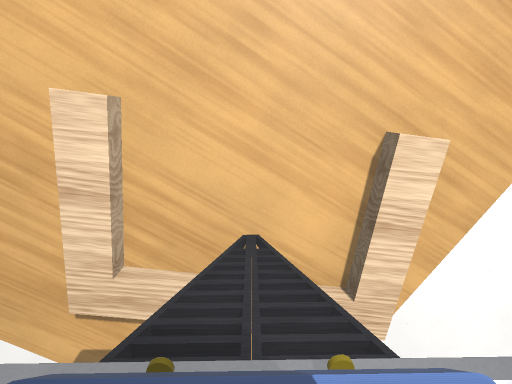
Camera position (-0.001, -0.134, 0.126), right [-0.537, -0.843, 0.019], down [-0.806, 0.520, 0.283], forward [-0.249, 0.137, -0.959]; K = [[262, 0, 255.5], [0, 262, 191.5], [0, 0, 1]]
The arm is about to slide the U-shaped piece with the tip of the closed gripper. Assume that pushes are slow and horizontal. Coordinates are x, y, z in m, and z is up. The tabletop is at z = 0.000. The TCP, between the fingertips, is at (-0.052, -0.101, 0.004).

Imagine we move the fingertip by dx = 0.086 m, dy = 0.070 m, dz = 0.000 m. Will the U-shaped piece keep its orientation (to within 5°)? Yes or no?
Yes

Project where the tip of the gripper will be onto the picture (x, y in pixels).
(25, 172)

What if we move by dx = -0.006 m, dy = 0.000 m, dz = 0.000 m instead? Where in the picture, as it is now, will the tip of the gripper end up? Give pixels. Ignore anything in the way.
(257, 247)

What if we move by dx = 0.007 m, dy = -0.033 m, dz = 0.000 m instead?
(300, 193)

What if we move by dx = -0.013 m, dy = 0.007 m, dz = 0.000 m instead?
(253, 264)
